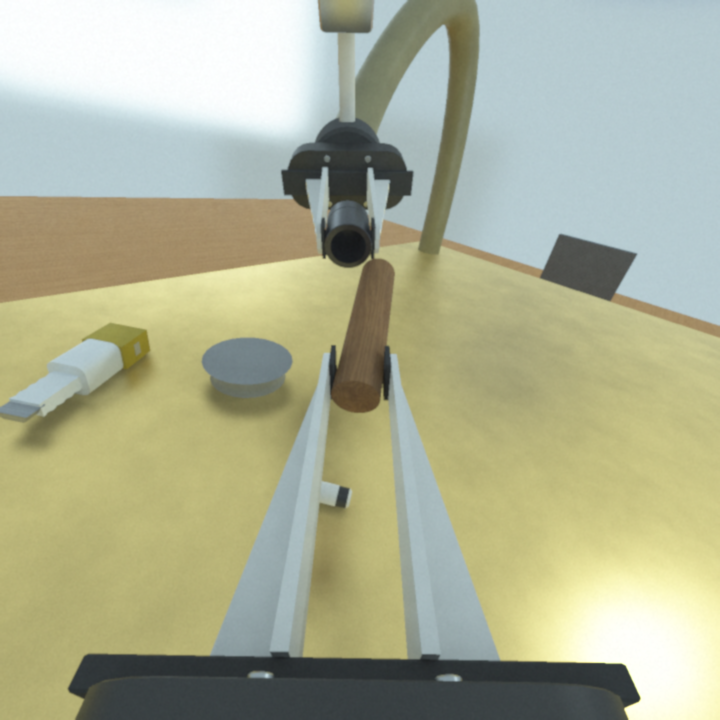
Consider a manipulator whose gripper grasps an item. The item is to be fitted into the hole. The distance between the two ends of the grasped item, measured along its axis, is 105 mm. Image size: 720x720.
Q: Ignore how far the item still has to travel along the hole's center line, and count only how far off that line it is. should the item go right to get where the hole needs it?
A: no
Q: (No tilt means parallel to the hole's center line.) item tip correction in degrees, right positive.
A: -9.1
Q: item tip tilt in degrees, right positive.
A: 9.1
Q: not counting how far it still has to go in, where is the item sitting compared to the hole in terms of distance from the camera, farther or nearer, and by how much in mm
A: farther, 19 mm
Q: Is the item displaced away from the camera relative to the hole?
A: Yes
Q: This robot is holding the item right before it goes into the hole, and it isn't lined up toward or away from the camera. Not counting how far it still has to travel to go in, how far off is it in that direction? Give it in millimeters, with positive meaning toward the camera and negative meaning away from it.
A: -19 mm
